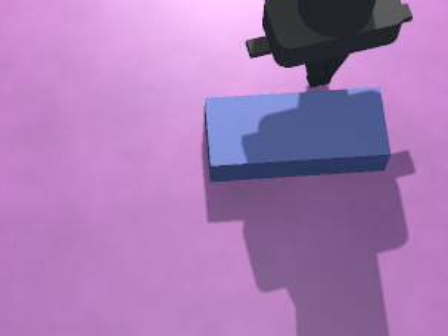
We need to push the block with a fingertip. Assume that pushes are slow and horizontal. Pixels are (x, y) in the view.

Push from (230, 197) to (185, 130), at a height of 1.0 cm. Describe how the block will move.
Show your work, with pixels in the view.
In the view, it goes mostly up.
The center of mass is at (295, 134).
The push's line passes left of the center of mass.
Pushing up, left of the center of mass, turns it clockwise.
Answer: It slides, and turns clockwise by about 25° (seen from above).
